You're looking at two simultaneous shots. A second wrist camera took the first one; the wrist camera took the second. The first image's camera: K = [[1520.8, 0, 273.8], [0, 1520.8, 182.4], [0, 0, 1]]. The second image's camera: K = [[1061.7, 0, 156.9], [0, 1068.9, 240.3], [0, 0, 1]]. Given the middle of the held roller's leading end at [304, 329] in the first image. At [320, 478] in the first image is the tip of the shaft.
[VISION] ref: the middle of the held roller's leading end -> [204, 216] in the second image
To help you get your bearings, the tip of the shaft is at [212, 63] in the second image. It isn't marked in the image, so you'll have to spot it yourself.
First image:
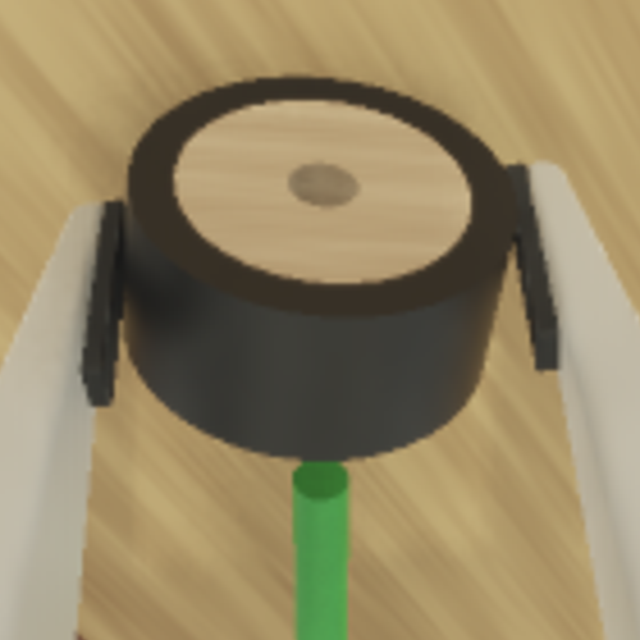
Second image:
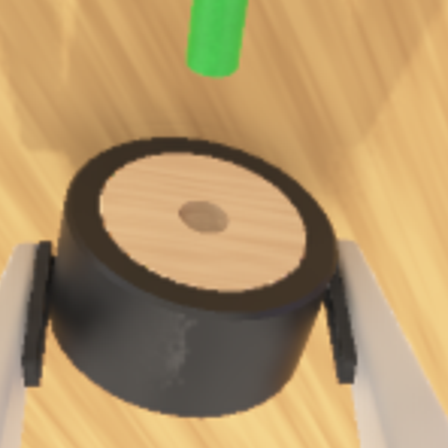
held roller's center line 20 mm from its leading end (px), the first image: [321, 198]
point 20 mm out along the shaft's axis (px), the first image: [320, 368]
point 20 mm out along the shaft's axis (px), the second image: [197, 178]
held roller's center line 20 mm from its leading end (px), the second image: [178, 308]
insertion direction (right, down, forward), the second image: [0.08, -0.76, -0.64]
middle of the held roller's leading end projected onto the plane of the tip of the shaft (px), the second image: [225, 65]
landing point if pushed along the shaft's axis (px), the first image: [306, 480]
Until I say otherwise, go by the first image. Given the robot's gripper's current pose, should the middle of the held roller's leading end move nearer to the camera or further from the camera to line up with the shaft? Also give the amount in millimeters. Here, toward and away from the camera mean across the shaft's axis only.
further, 0.4 mm
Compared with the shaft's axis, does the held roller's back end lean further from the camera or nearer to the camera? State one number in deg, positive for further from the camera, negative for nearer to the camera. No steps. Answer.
0
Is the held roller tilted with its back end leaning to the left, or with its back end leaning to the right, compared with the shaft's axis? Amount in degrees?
right, 6 deg
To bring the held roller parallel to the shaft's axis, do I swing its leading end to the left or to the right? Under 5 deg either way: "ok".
right
